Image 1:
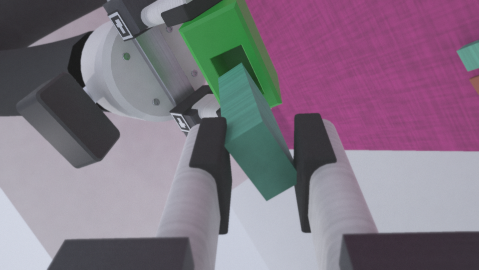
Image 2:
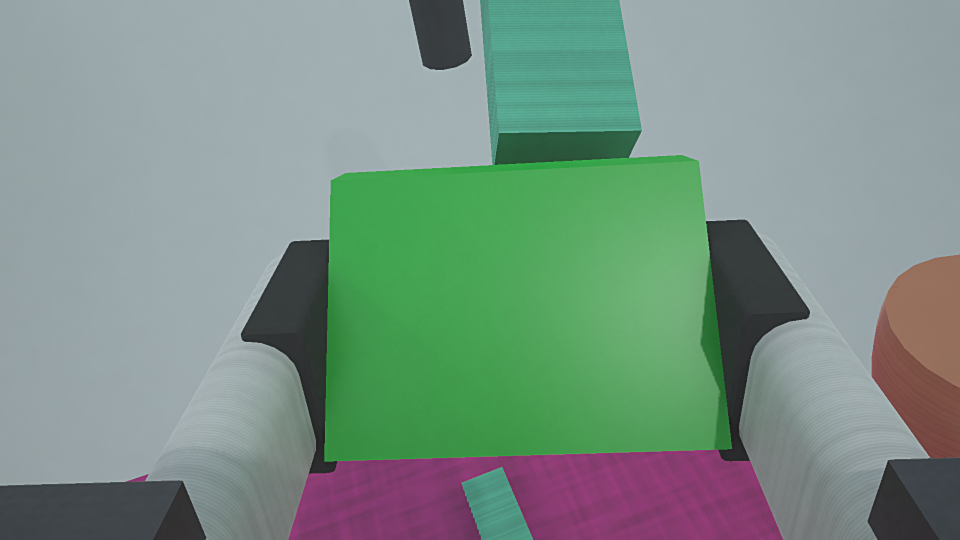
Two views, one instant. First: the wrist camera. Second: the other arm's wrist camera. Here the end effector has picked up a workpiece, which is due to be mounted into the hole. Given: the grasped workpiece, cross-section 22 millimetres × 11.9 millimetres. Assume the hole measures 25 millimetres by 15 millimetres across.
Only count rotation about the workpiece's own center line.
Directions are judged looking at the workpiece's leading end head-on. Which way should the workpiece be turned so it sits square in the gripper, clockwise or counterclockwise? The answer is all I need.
Counterclockwise
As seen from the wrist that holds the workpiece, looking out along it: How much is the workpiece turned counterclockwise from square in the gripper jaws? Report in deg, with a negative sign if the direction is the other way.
29
